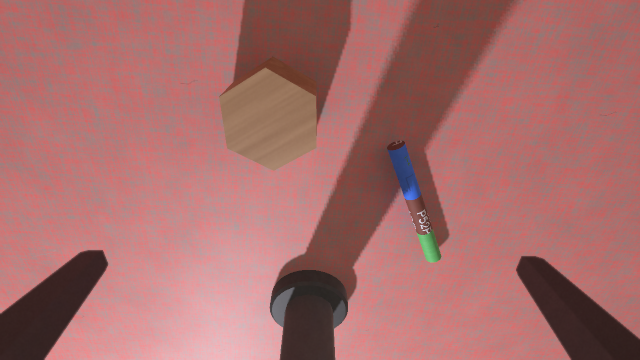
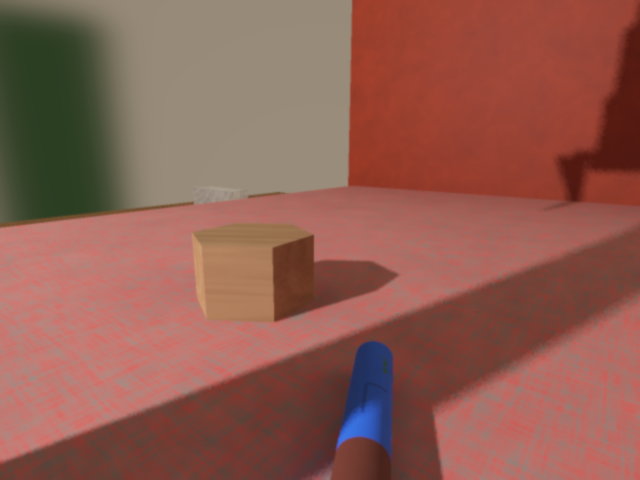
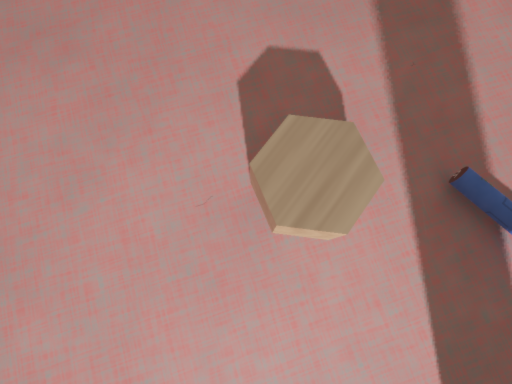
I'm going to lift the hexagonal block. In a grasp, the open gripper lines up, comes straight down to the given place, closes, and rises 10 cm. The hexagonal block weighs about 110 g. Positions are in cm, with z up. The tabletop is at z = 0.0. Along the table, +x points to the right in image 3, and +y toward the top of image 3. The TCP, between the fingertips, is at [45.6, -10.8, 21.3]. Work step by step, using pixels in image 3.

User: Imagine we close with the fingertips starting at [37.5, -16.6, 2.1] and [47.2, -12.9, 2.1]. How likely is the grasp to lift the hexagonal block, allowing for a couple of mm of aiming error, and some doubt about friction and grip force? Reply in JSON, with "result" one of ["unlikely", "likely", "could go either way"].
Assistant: Open fingertips: [218, 215] and [364, 159]
Their height above the table: 2.1 cm
Way in: clear.
The fingers overlap it by 2.3 cm from their tips.
Width at the pads: 6.7 cm
Once gripped, the pads press on it head-on.
Weight: about 110 g
Center of mass: [309, 181], 0.1 cm horizontally from the middle of where it's gripped
The pads can hold that.
Answer: {"result": "likely"}
